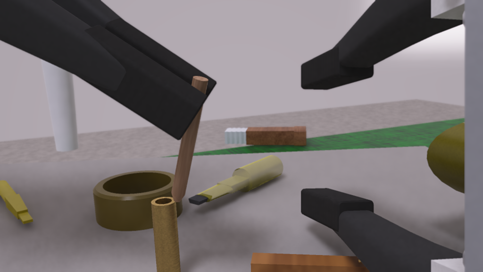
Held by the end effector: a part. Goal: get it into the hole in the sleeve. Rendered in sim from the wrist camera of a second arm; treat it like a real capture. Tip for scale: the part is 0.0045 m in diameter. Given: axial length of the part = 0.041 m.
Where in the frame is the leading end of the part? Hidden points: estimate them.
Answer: [176, 200]
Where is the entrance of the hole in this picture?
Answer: [163, 201]
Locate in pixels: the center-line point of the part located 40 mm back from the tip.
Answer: [199, 82]
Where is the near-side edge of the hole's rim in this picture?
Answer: [163, 204]
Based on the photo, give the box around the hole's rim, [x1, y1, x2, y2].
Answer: [155, 198, 171, 204]
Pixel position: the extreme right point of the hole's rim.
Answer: [171, 200]
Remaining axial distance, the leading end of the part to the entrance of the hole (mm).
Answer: 0.4 mm
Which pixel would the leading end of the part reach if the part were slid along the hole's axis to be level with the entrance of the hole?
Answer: [176, 201]
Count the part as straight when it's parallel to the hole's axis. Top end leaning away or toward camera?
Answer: toward
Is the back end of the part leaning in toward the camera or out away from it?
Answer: toward
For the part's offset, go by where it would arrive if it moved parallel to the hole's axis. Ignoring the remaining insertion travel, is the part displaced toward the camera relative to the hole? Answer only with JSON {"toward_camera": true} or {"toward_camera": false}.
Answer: {"toward_camera": true}
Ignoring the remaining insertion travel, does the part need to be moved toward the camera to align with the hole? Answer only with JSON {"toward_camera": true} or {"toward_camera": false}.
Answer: {"toward_camera": false}
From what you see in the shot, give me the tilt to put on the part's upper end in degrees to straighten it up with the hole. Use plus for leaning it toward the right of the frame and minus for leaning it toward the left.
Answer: -13°
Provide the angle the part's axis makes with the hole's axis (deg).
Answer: 17°
